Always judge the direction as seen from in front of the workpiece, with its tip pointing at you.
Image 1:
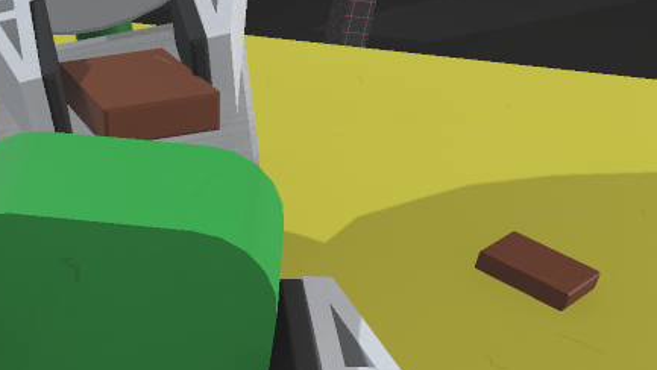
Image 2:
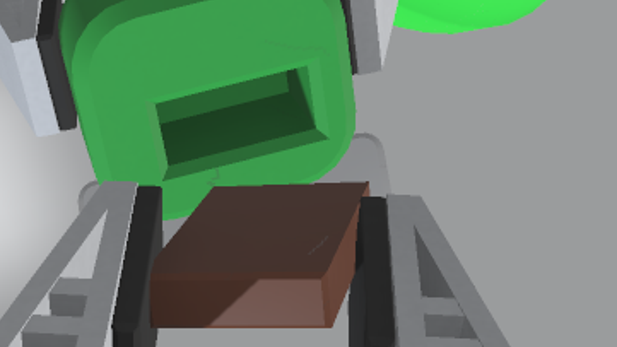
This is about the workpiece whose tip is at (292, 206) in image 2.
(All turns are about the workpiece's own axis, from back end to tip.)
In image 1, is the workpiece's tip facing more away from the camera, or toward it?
Toward

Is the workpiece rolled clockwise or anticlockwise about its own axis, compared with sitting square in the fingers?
Clockwise
